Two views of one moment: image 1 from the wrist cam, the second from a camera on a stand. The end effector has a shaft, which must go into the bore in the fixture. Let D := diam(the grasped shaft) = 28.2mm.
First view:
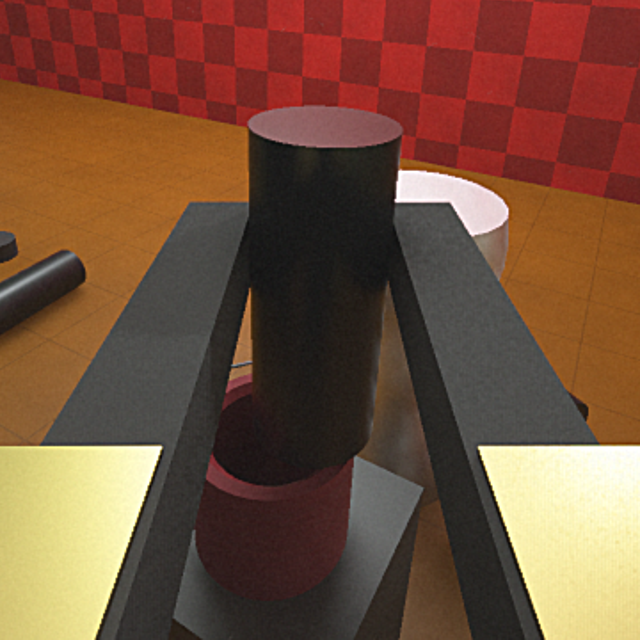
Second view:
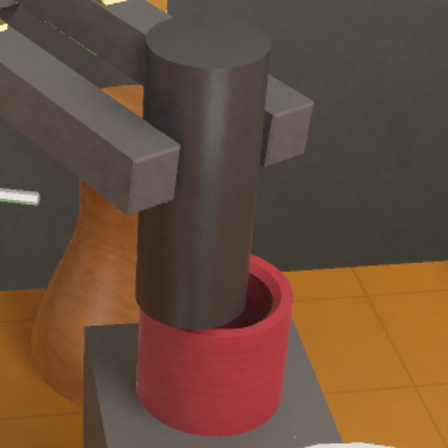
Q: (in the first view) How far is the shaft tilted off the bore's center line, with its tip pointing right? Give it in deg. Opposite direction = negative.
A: 0
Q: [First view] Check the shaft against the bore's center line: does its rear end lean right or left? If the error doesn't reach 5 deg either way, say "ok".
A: ok
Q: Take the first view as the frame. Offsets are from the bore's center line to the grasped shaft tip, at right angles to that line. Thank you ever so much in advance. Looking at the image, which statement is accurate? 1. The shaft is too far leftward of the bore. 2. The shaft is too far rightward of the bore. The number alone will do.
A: 2
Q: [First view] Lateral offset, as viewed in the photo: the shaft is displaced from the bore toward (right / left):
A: Right
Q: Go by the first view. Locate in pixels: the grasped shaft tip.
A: (312, 418)
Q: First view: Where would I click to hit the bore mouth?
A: (272, 426)
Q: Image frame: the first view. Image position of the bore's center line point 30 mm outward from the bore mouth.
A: (272, 321)
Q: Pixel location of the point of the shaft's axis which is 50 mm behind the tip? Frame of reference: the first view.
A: (320, 227)
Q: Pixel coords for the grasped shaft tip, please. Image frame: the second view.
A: (190, 295)
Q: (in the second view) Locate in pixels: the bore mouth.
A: (216, 290)
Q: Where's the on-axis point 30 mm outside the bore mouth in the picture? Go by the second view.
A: (224, 191)
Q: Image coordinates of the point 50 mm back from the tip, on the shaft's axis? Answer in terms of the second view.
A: (202, 122)
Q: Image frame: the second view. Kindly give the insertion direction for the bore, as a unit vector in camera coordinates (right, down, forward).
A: [-0.01, 0.84, 0.55]
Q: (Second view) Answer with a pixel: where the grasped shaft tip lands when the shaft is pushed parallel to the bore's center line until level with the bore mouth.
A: (189, 303)
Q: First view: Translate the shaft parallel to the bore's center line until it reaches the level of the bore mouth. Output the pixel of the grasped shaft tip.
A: (312, 426)
